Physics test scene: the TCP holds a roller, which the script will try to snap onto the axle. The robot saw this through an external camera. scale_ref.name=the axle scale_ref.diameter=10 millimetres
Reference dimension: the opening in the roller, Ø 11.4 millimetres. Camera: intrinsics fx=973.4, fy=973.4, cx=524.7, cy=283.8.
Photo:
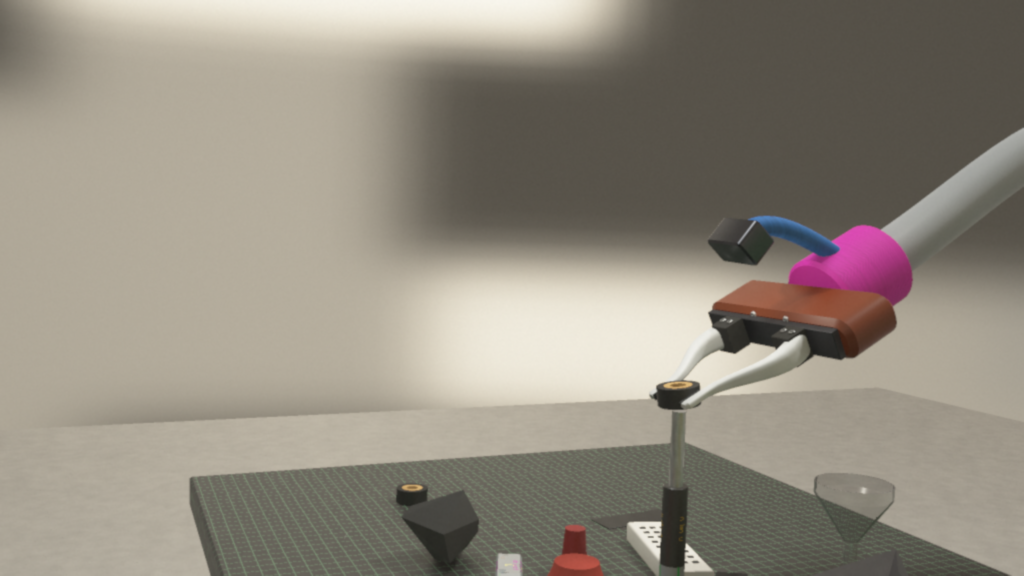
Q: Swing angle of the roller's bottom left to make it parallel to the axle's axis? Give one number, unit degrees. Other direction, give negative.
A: 7

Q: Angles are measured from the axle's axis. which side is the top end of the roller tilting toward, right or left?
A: left

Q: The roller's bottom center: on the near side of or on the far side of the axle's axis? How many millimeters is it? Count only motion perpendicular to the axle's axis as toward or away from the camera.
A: Can't tell exactly from this view: probably between 17.0 mm to the near side and 2.0 mm to the near side. I'd look again from closer, or from another side.

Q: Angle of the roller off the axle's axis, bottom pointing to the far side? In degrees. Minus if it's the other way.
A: 3

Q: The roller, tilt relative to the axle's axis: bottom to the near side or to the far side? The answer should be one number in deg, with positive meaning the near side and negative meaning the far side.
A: -3
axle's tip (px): [679, 410]
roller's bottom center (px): [679, 405]
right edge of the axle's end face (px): [686, 411]
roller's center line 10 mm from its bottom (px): [678, 390]
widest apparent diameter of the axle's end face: 14 px
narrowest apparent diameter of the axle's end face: 3 px
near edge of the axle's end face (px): [679, 412]
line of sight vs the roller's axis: 76°
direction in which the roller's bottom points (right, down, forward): [0.09, 0.99, 0.10]
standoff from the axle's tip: 5.5 mm
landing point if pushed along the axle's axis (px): [679, 412]
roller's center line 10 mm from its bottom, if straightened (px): [680, 390]
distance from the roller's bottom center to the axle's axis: 6.7 mm
